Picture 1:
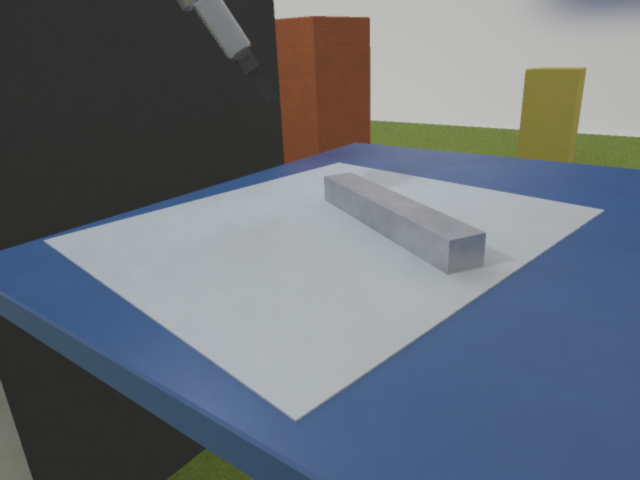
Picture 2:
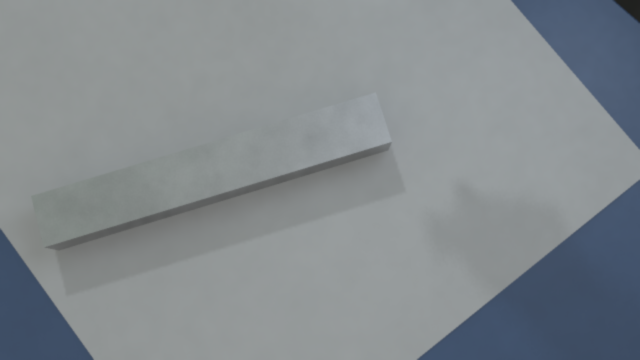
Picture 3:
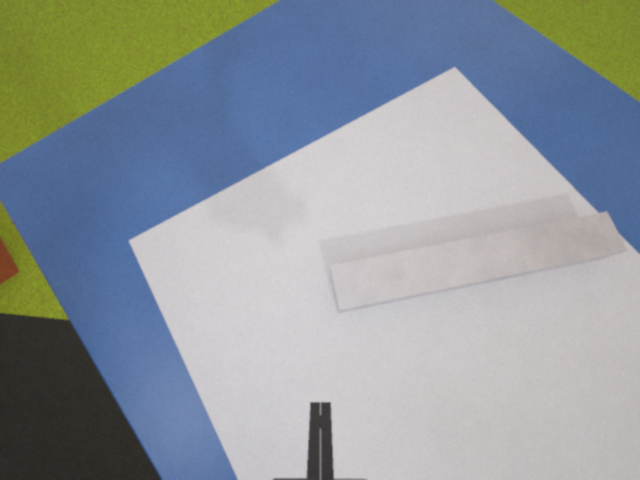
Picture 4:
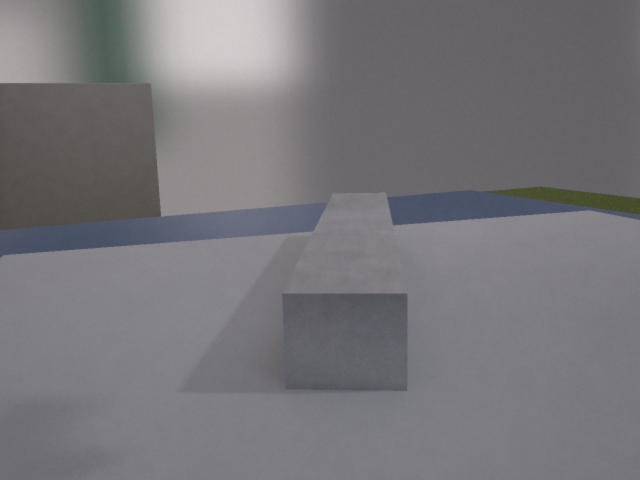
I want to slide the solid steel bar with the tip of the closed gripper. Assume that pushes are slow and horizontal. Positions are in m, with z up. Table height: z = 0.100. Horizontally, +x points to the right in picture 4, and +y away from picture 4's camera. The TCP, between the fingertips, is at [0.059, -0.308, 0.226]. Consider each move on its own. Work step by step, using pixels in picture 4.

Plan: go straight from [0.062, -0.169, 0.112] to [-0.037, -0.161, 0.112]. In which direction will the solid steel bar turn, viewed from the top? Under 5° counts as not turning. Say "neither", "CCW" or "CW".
Center of mass: [355, 253]
Path: [488, 265] to [280, 266]
Looking along the push, its line passes 0.014 m left of the center of mass.
Pushing on the left turns it clockwise.
Answer: CW

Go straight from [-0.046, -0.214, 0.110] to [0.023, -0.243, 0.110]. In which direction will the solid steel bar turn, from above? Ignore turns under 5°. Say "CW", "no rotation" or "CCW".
Center of mass: [355, 253]
Path: [252, 302] to [435, 322]
Looking along the push, its line passes 0.076 m right of the center of mass.
Pushing on the right turns it counterclockwise.
Answer: CCW

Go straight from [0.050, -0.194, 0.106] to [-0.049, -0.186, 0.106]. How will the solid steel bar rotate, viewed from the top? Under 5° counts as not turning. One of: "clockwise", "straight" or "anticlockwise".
Center of mass: [355, 253]
Path: [474, 292] to [250, 292]
Looking along the push, its line passes 0.040 m left of the center of mass.
Pushing on the left turns it clockwise.
Answer: clockwise

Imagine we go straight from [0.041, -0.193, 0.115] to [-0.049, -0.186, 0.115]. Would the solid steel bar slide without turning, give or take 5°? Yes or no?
Center of mass: [355, 253]
Path: [455, 273] to [250, 273]
Looking along the push, its line passes 0.039 m left of the center of mass.
Pushing on the left turns it clockwise.
Answer: No

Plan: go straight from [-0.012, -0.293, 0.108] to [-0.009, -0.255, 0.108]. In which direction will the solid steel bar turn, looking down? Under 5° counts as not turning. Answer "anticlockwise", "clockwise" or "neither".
Center of mass: [355, 253]
Path: [343, 390] to [348, 341]
The line of the push goes through the center of mass.
That leaves almost no lever to turn it.
Answer: neither
